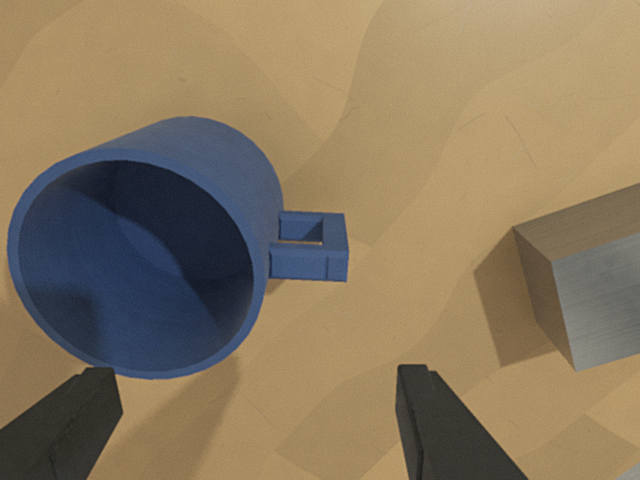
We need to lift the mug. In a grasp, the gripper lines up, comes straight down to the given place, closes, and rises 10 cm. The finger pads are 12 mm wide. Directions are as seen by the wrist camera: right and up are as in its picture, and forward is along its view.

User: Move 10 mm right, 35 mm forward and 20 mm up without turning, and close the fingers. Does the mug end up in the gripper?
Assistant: No.
